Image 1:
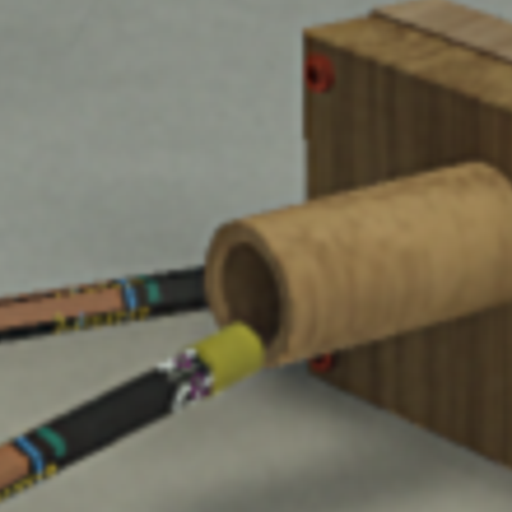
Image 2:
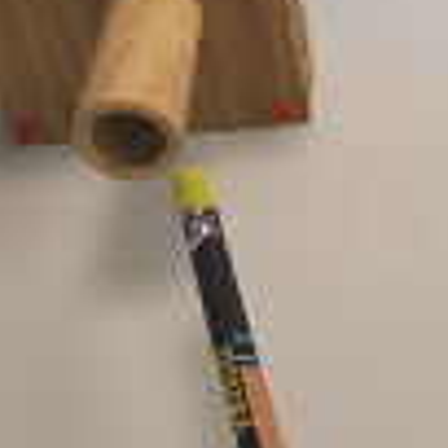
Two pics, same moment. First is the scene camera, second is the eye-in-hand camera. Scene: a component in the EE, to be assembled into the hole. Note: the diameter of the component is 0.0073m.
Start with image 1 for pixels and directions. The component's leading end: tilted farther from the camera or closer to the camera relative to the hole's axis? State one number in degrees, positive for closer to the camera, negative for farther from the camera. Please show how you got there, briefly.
If it were straight, the component would be seen about 57° from end-on
It's seen about 46° from end-on
Its tail end leans 57 - 46 = 11° closer to the camera, so its leading end points farther from the camera
Final answer: -11
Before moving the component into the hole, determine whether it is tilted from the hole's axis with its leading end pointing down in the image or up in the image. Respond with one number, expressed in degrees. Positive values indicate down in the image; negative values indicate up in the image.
-9
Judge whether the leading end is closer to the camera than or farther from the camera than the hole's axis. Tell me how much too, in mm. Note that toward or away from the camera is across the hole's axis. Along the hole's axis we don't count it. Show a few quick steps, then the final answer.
Image 1: leading end at (247, 347), hole at (247, 295)
Image 2: leading end at (190, 178), hole at (126, 142)
Let g be the gap along the axis, d the offset away from image 1's camera, and s the offset downward in image 1
s ≈ 6.9 mm
In image 1 it looks 1.9 mm out along the axis: 0.84 g + 0.55 d = 1.9
In image 2 it looks 12.6 mm across the axis (right is positive): -0.68 d + 0.73 s = 12.6
Solving: g = 9.5 mm, d = -11.1 mm
Final answer: 11.1 mm closer
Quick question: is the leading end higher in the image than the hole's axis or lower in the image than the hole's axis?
Lower
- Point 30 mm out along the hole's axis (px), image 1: (63, 342)
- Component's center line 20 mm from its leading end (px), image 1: (149, 397)
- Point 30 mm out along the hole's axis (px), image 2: (102, 257)
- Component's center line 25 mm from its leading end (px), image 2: (215, 278)
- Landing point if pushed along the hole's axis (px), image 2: (194, 143)
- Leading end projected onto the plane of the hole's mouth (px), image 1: (304, 332)
